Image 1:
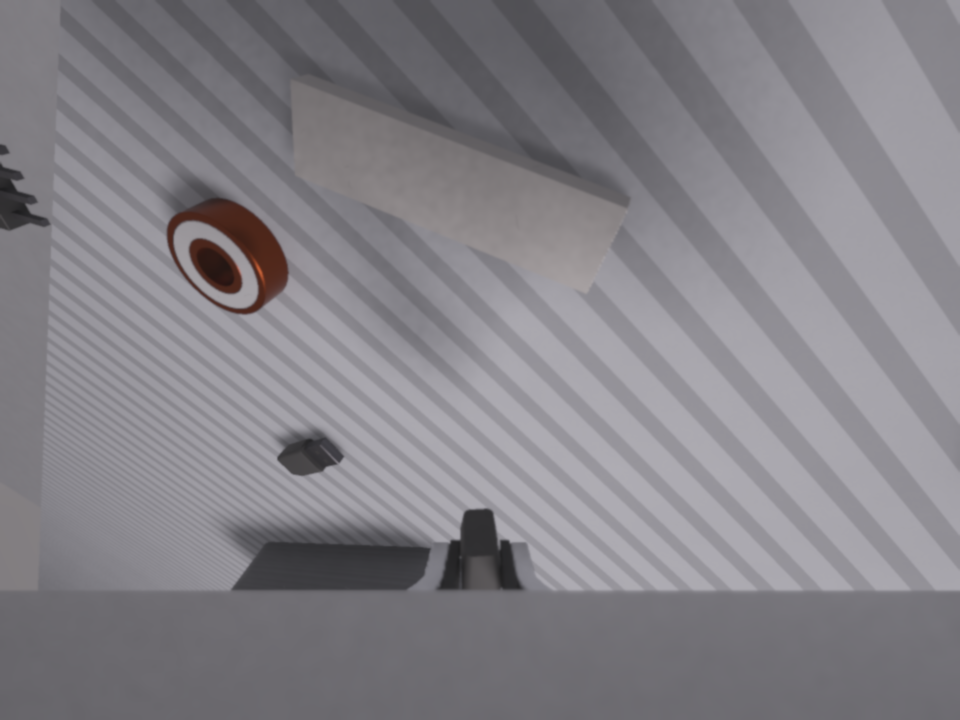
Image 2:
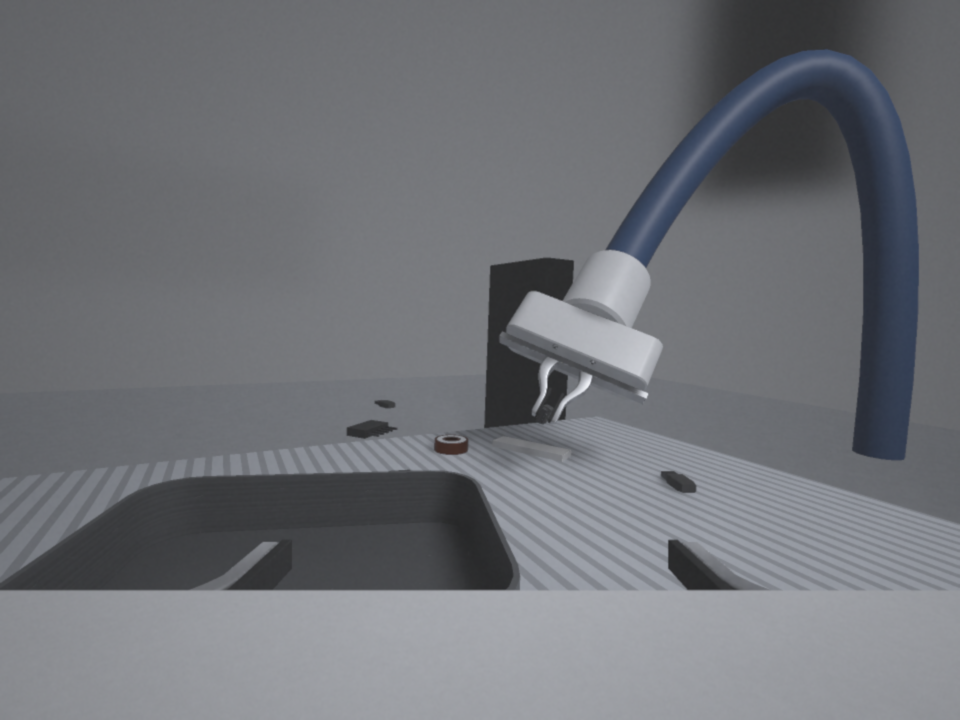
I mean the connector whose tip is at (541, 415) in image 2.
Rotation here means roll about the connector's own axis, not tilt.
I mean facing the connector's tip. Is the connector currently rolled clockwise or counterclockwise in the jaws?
Clockwise

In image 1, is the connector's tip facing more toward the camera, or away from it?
Away
